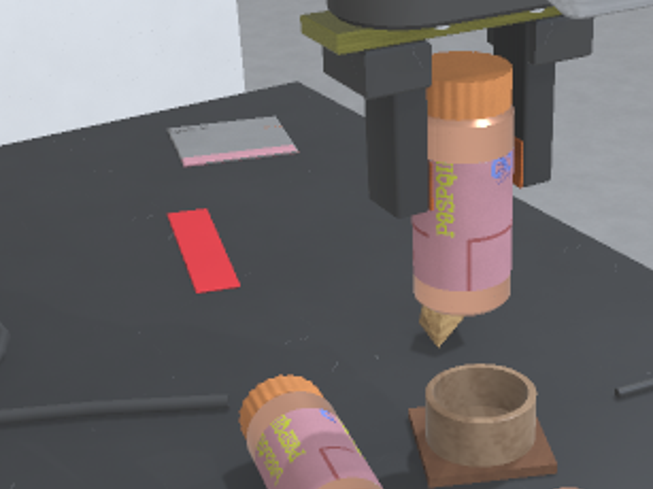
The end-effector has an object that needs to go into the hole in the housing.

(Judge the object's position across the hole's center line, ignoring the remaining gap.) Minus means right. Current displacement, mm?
6.8 mm
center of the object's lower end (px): (462, 295)
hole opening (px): (480, 391)
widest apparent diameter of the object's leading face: 85 px
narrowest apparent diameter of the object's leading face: 39 px
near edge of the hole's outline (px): (481, 417)
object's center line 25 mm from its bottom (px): (462, 230)
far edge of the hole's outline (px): (480, 367)
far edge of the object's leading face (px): (462, 276)
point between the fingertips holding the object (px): (461, 189)
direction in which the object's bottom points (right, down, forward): [-0.01, 0.83, 0.55]
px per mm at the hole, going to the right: 2.7
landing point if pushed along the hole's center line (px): (462, 396)
